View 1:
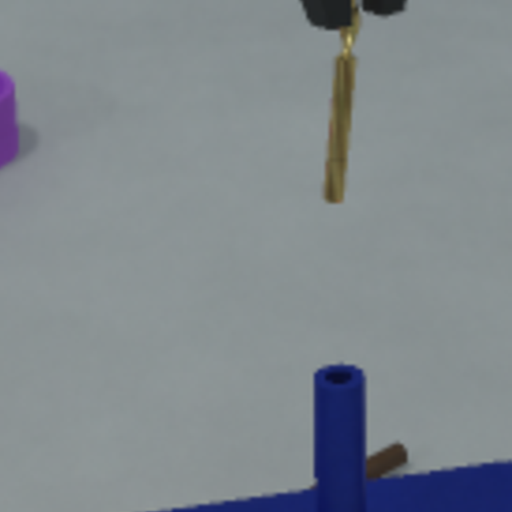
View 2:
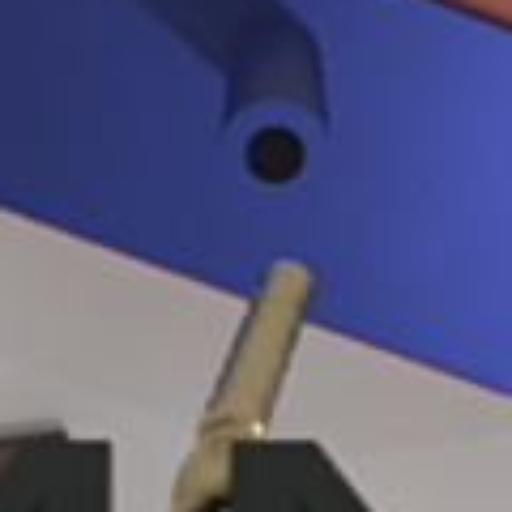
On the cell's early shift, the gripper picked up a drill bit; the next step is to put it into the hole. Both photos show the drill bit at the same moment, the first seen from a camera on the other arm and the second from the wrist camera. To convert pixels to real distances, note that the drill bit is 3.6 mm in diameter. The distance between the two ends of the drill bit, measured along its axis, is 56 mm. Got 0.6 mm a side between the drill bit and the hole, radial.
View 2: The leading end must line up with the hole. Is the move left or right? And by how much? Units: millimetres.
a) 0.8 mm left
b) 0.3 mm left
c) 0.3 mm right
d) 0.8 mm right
a
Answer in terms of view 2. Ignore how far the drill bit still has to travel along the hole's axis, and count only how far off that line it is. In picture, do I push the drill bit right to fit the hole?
No
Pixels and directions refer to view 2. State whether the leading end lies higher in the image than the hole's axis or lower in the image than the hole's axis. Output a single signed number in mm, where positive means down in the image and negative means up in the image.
0.1
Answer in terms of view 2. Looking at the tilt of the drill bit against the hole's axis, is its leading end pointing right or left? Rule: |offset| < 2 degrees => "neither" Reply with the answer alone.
Right
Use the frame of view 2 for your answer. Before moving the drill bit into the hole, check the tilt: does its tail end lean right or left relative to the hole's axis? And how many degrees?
Left, 7 degrees
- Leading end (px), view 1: (333, 200)
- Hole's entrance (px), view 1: (339, 376)
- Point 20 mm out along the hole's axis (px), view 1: (338, 272)
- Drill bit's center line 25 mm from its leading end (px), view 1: (346, 56)
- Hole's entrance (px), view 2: (275, 154)
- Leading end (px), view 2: (286, 285)
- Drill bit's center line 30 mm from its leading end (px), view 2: (213, 478)
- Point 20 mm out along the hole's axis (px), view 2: (274, 226)
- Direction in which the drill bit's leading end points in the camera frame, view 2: [0.18, -0.27, 0.95]
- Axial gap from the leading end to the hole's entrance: 33.3 mm
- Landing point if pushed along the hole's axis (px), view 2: (284, 155)
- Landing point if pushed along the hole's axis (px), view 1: (335, 378)
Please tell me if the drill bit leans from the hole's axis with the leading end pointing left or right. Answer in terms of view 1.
Left
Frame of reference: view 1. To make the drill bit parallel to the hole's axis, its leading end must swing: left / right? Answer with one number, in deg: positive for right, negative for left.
6
